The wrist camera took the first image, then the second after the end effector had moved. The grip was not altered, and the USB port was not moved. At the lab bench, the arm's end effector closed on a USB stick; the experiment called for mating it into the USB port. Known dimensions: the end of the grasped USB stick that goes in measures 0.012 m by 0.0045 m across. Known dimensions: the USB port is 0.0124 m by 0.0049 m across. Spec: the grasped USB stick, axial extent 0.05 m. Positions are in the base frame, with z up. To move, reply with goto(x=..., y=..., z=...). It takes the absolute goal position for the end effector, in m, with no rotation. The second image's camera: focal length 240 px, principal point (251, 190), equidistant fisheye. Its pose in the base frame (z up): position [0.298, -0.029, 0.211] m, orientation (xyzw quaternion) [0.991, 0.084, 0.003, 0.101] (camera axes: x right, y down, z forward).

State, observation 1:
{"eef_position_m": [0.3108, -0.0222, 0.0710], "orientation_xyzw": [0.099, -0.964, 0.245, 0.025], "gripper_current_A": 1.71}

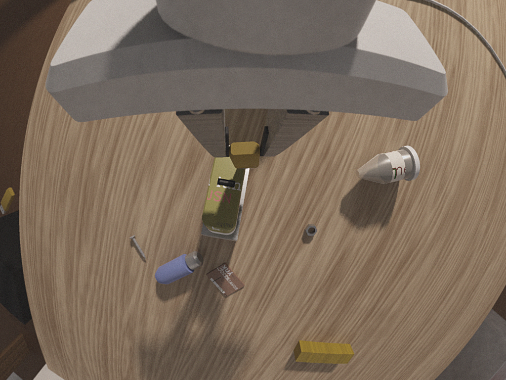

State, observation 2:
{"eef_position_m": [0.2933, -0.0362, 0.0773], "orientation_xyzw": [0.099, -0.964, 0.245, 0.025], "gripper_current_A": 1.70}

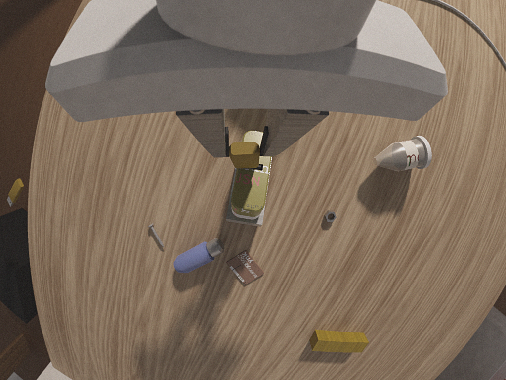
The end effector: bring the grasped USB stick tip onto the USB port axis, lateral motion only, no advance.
goto(x=0.2985, y=-0.0354, z=0.0769)

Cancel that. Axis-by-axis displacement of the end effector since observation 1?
[-0.0175, -0.0140, 0.0063]
